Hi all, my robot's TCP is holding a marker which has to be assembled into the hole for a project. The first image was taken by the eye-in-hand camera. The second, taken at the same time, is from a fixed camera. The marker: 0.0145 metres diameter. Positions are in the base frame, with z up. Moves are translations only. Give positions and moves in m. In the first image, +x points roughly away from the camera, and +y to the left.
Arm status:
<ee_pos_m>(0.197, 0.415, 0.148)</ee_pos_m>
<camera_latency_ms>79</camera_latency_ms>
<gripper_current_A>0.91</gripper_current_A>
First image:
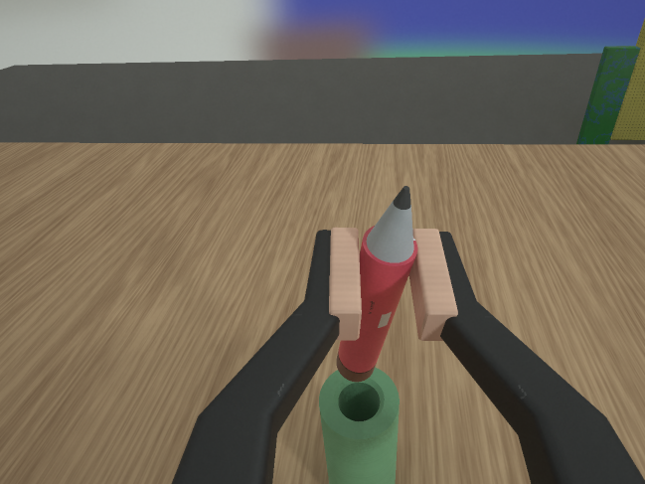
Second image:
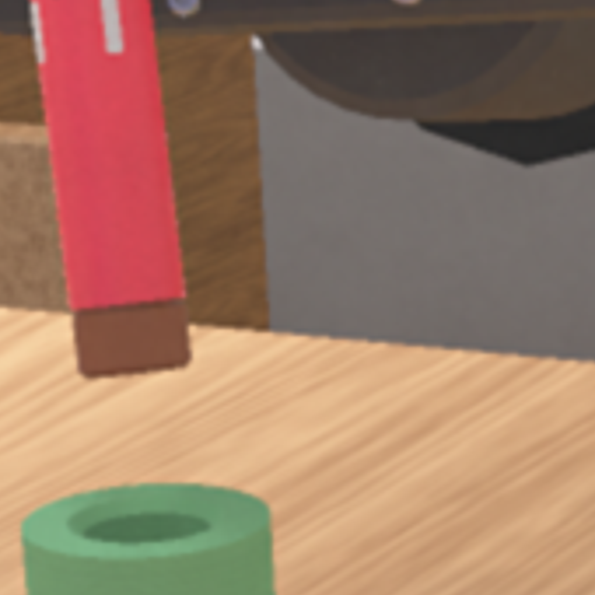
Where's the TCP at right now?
(0.197, 0.415, 0.148)
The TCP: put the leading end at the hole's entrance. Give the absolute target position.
(0.195, 0.414, 0.128)
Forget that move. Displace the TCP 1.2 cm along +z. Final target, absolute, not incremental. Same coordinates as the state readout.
(0.197, 0.415, 0.160)
